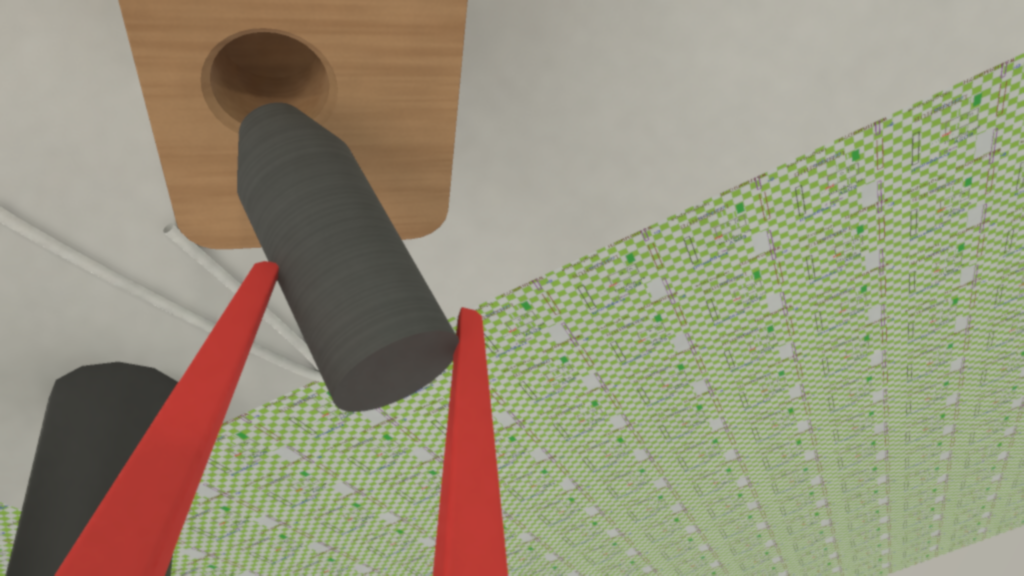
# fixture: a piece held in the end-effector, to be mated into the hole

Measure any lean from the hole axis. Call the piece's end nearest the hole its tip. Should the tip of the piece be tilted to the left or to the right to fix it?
The tip should be tilted to the right.

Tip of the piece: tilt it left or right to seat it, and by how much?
Right by 19°

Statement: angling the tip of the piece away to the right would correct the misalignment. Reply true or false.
true

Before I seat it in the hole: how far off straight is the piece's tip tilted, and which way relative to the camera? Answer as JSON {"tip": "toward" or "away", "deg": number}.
{"tip": "toward", "deg": 8}

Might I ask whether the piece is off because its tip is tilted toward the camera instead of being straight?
Yes

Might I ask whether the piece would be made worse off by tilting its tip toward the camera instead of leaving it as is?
Yes

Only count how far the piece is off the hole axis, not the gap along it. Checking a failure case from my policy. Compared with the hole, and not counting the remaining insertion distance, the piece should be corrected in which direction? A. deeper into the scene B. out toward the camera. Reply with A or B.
B
